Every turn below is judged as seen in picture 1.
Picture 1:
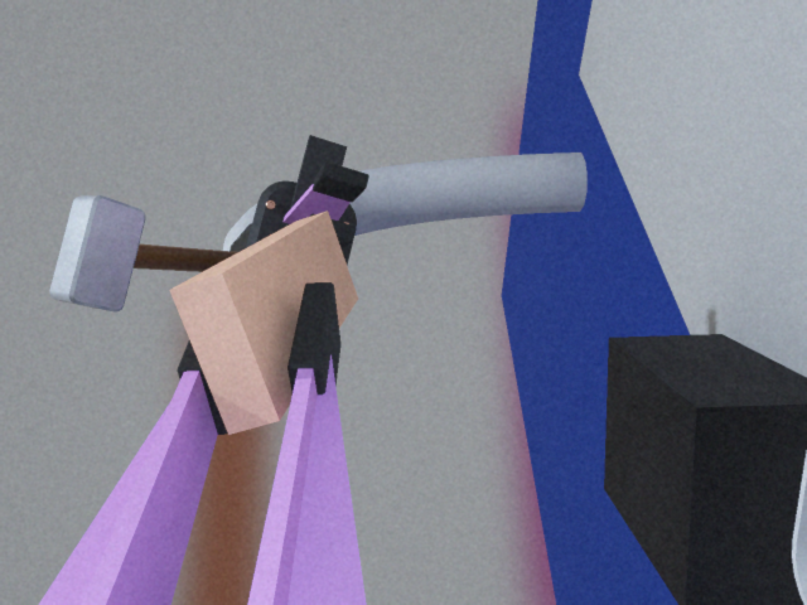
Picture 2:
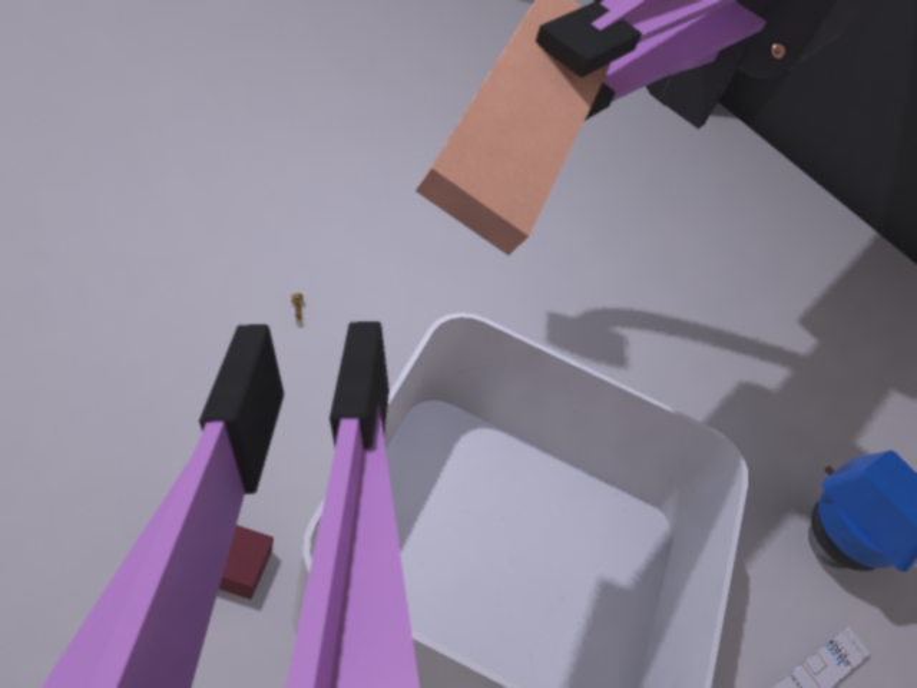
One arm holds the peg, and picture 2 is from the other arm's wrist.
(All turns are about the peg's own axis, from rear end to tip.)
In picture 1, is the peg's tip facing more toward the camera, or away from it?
Away
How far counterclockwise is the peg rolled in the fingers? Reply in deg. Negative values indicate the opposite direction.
16
